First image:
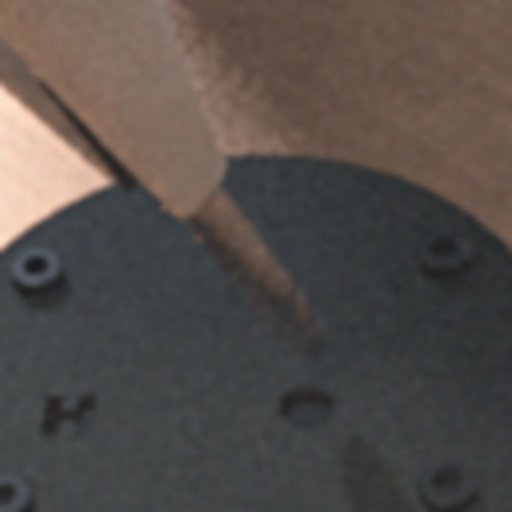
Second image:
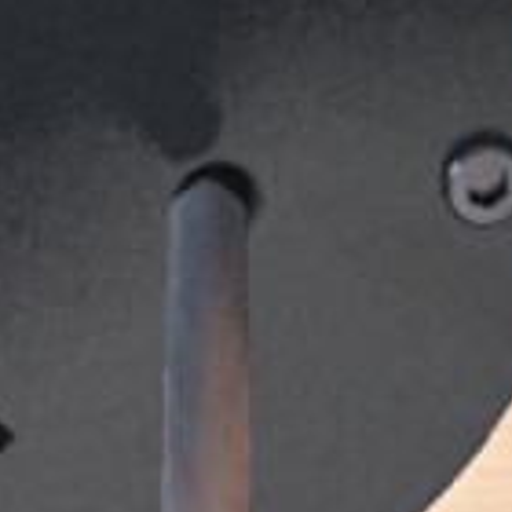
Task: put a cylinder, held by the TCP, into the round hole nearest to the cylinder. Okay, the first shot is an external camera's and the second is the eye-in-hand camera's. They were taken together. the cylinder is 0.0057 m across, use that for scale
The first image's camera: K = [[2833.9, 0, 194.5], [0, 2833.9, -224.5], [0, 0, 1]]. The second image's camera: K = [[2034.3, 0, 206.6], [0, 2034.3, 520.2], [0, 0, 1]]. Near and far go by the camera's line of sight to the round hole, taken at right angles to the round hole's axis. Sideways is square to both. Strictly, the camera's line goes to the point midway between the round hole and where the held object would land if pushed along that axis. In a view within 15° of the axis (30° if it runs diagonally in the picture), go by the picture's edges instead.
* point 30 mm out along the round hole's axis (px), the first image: [281, 220]
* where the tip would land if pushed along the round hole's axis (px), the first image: [318, 381]
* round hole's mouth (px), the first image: [308, 406]

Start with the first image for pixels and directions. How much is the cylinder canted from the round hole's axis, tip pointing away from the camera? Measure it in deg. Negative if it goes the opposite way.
6

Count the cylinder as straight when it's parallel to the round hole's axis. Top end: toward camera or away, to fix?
away
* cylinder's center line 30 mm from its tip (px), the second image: [207, 486]
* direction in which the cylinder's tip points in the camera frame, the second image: [0.00, -0.76, 0.66]
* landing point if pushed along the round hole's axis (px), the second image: [196, 161]

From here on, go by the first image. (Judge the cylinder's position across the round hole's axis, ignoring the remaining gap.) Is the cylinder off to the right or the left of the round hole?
It's off to the right.
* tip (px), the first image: [314, 349]
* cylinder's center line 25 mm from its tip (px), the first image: [222, 229]
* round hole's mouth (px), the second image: [218, 204]
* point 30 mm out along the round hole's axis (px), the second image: [286, 372]
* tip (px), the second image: [207, 187]

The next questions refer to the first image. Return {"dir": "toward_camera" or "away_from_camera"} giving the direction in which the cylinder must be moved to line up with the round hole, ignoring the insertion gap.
{"dir": "toward_camera"}

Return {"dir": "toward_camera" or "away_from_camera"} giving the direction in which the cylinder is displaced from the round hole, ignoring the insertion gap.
{"dir": "away_from_camera"}
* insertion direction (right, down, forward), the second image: [-0.14, -0.50, 0.85]

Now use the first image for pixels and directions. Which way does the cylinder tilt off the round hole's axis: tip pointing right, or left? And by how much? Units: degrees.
right, 19°

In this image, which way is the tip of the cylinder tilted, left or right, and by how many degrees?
Right, 19 degrees
